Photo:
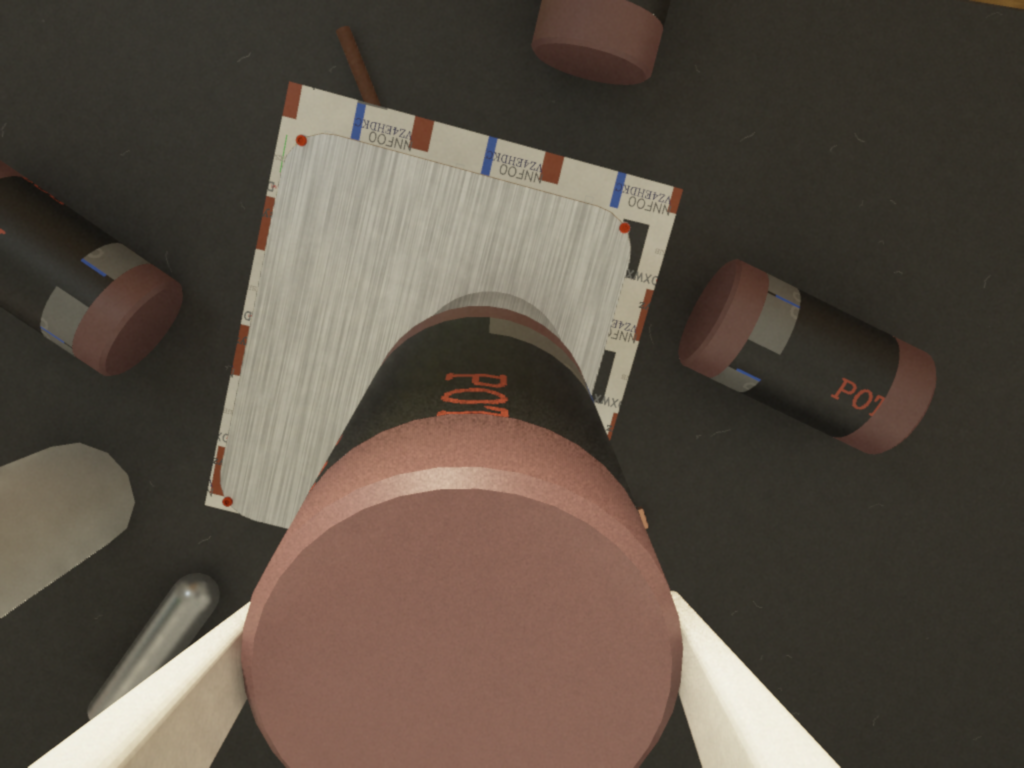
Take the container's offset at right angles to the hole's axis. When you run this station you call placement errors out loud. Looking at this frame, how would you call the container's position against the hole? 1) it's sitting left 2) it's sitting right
2
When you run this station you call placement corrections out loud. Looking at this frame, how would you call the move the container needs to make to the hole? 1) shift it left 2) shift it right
1
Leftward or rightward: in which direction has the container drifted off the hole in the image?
Rightward
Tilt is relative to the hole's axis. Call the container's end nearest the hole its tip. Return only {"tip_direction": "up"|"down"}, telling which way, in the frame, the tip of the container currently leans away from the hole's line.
{"tip_direction": "up"}
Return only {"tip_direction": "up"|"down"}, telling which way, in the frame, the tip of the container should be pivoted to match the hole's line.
{"tip_direction": "down"}
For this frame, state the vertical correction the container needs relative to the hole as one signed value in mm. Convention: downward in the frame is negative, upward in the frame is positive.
-1.3 mm
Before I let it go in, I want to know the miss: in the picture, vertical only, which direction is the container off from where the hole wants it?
Up
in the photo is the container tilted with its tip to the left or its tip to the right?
left
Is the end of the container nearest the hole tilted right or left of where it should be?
left
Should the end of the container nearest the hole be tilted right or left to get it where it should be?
right
